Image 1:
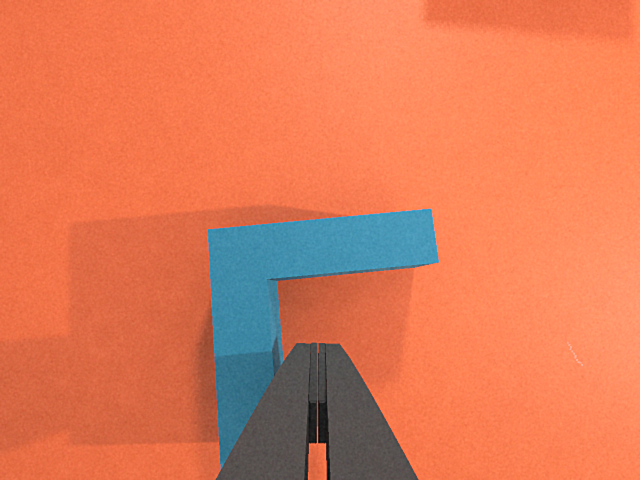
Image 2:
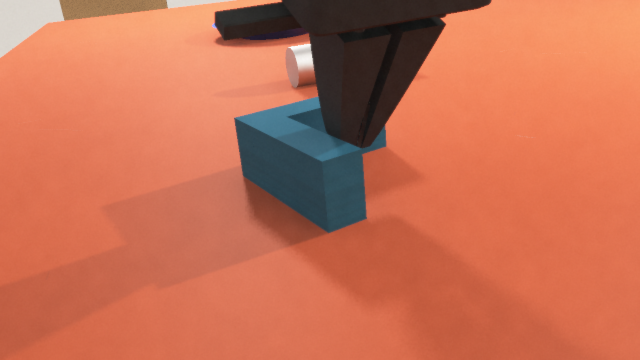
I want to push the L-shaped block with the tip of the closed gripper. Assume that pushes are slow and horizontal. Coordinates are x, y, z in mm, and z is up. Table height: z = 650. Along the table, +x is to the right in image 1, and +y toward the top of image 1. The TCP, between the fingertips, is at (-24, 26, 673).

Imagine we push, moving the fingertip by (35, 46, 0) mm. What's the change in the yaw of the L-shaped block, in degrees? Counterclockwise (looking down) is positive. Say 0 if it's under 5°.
16
